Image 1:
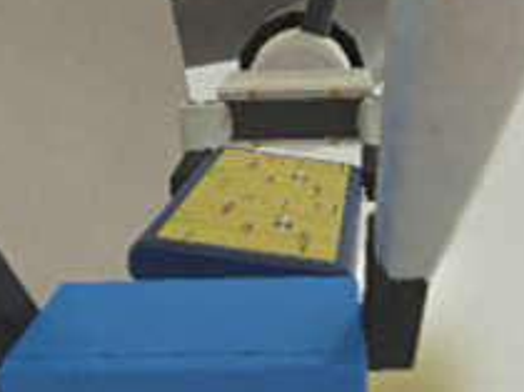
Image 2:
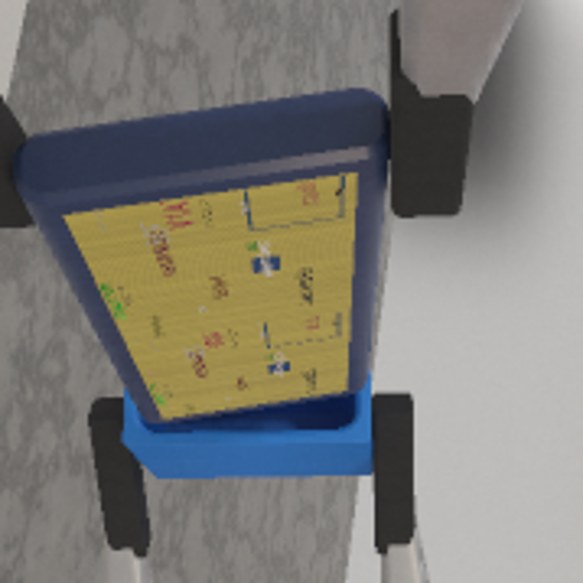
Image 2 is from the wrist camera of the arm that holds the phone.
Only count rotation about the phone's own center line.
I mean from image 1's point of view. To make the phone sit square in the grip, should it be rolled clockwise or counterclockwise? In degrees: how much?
counterclockwise, 8.6 degrees
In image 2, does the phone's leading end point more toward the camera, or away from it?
away
